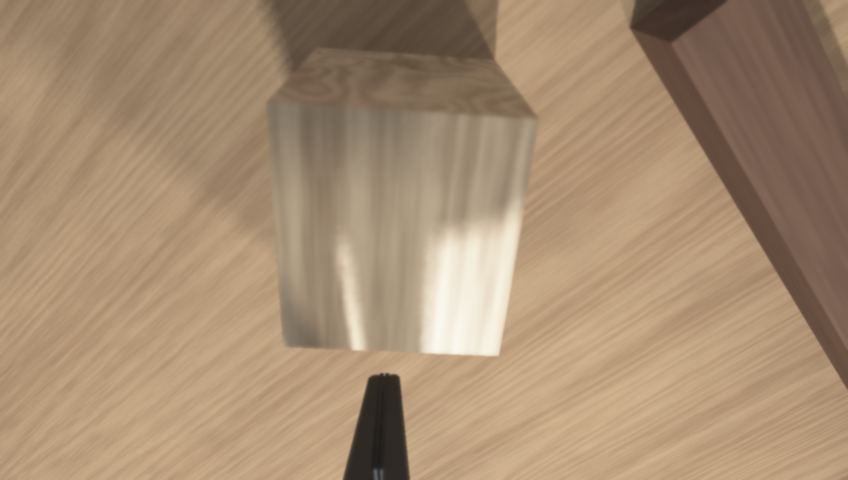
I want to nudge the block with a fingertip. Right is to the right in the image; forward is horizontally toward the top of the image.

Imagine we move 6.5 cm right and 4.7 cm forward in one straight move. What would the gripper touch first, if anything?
Nothing
